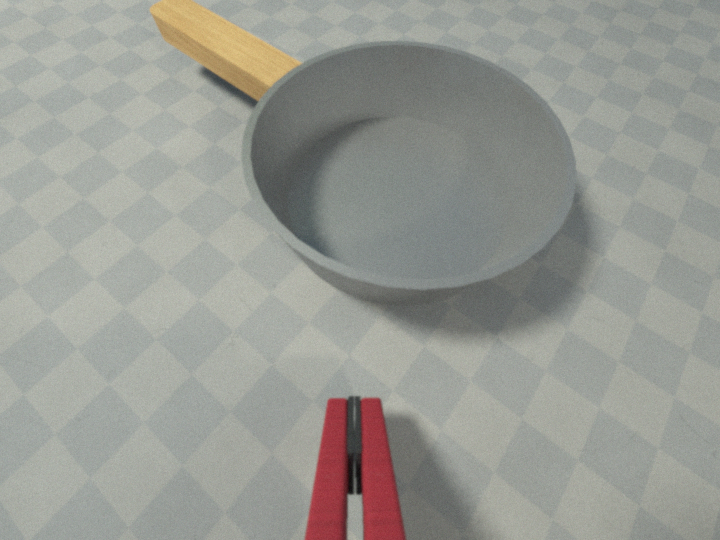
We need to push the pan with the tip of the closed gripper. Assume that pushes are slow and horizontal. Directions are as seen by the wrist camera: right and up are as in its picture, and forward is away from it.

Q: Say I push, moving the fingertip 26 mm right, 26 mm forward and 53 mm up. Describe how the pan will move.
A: It slides, and turns counterclockwise by about 10° (seen from above).

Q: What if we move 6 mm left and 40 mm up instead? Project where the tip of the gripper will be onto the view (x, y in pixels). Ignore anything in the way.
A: [335, 298]

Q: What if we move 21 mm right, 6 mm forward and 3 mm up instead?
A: [412, 398]
